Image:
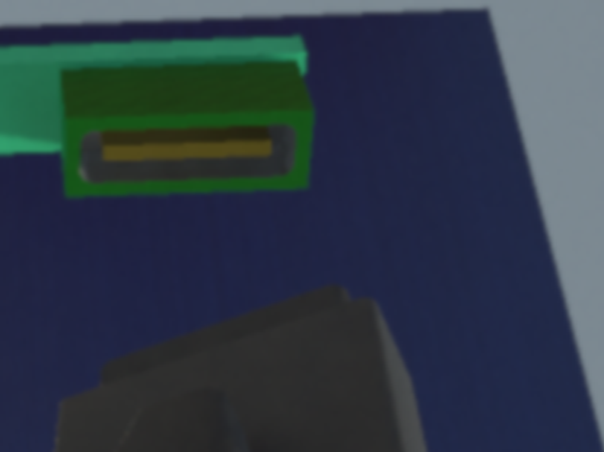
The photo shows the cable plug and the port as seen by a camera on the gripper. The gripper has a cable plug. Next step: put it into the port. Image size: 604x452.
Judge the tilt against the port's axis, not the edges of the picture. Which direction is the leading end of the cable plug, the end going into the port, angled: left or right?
right
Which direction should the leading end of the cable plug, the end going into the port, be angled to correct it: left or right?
left
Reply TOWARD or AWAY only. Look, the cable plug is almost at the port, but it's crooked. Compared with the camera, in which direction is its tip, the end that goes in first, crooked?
AWAY
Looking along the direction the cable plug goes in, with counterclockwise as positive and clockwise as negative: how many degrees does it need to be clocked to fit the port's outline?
-25°
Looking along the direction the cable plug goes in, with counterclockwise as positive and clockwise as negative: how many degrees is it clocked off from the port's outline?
25°
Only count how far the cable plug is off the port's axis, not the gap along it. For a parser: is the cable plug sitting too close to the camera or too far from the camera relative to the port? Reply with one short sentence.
It is too close to the camera.
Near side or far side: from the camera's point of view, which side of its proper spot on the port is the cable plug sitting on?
Near side
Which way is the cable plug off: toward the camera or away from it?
Toward the camera, 6.1 mm.
